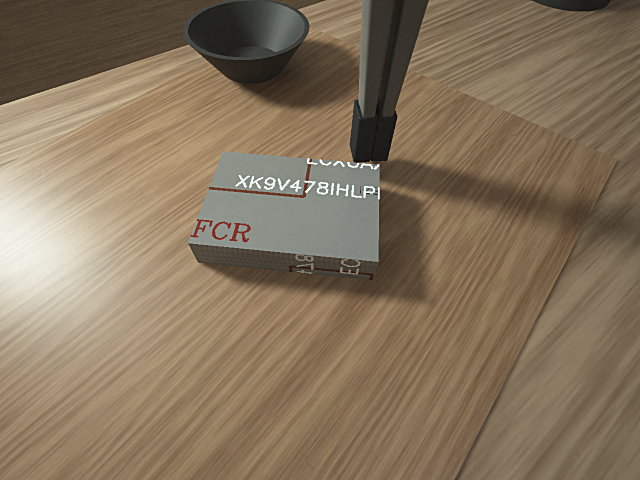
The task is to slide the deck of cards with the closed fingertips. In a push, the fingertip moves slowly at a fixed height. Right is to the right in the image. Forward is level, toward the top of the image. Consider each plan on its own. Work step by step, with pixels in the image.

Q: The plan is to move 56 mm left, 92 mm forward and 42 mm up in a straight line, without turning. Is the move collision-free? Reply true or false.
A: Path of the gripper's tip: [368, 152] to [277, 0]
Height above the table: 9 mm to 51 mm
Nothing is in the way.
Answer: true

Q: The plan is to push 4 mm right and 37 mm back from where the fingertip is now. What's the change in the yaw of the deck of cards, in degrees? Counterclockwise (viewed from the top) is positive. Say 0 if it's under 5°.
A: Center of mass: [292, 211]
Path: [368, 152] to [381, 200]
Looking along the push, its line passes 47 mm left of the center of mass.
Pushing on the left turns it clockwise.
Answer: -25

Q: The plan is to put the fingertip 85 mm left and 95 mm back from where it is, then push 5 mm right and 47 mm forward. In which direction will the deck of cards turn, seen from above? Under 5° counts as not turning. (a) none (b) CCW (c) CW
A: Center of mass: [292, 211]
Path: [188, 300] to [217, 215]
Looking along the push, its line passes 38 mm left of the center of mass.
Pushing on the left turns it clockwise.
Answer: c

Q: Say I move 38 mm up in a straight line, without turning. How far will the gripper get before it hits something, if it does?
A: Path of the gripper's tip: [368, 152] to [378, 93]
Height above the table: 9 mm to 47 mm
Nothing is in the way.
Answer: All the way

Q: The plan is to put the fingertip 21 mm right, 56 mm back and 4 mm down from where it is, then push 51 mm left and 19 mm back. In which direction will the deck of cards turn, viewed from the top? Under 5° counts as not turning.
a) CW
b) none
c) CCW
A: Center of mass: [292, 211]
Path: [417, 235] to [316, 267]
Looking along the push, its line passes 33 mm left of the center of mass.
Pushing on the left turns it clockwise.
Answer: a
